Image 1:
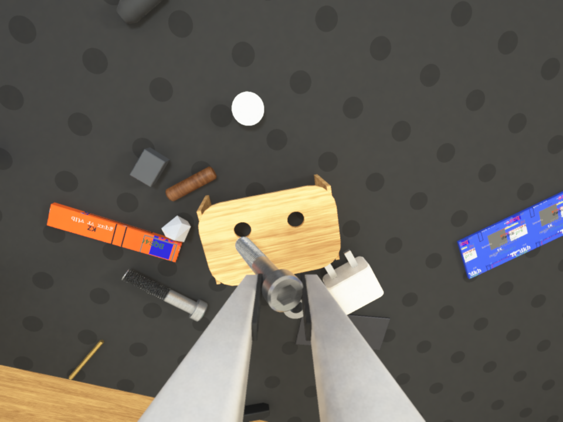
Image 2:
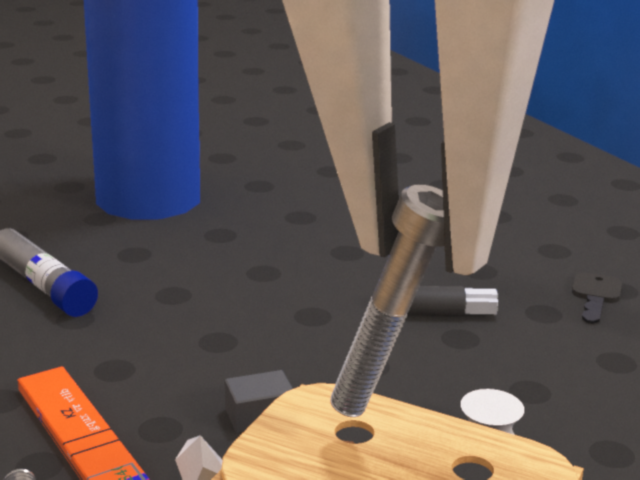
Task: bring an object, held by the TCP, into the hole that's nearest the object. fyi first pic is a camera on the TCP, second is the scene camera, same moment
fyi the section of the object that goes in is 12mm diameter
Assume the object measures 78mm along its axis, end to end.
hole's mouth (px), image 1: (242, 230)
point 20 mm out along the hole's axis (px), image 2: (356, 379)
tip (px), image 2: (346, 405)
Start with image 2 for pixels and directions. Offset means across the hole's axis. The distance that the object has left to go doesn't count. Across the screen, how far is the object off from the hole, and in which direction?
3 mm to the left
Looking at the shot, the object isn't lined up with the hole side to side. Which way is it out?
Left
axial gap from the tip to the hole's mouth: 13 mm
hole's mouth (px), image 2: (354, 431)
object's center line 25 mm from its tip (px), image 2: (372, 345)
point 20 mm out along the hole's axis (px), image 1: (241, 241)
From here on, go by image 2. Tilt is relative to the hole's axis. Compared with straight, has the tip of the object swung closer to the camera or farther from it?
farther
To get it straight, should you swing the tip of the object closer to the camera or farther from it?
closer
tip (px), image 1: (242, 244)
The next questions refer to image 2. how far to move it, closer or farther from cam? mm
farther, 5 mm
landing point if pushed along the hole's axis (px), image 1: (243, 237)
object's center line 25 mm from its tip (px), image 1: (253, 256)
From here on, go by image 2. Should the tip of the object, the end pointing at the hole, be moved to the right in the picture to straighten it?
Yes
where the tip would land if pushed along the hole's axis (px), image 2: (345, 439)
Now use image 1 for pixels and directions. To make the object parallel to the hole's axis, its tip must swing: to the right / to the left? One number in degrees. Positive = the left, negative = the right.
-16.0
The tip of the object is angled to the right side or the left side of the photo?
It is angled to the left side.
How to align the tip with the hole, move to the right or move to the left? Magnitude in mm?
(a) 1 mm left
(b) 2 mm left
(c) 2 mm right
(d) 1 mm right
a
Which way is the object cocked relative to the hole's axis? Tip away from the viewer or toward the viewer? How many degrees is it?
6.4 deg away
